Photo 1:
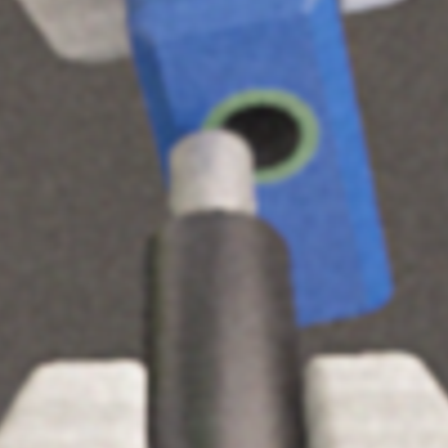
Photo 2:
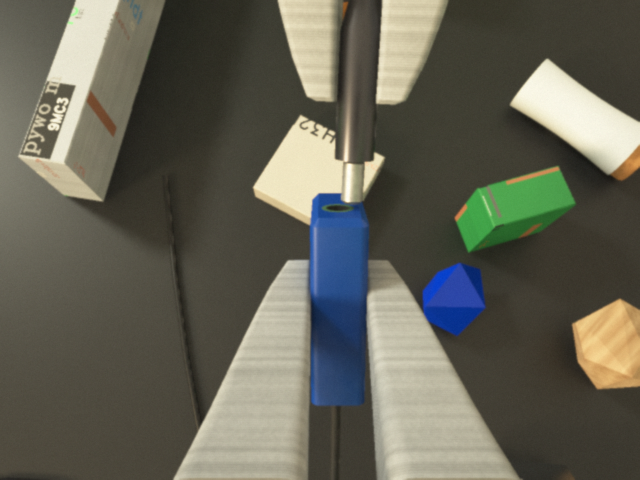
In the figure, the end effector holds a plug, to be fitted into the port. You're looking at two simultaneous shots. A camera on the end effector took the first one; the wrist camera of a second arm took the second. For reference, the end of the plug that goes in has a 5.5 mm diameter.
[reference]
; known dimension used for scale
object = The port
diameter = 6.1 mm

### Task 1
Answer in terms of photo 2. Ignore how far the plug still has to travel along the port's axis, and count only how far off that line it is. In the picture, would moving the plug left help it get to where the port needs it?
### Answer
Yes

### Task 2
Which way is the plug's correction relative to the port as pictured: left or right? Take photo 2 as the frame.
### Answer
Left

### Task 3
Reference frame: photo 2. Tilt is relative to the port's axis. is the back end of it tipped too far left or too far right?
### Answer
right

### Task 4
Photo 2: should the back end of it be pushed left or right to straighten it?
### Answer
left

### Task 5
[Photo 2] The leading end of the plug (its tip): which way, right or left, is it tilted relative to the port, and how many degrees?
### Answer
Left, 2°

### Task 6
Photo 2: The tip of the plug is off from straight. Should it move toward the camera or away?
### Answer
away

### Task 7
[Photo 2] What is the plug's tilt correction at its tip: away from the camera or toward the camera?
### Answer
The tip needs 2° away from the camera.

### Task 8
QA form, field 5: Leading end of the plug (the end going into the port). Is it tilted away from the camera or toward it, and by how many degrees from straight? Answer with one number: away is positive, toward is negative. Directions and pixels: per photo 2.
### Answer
-2°
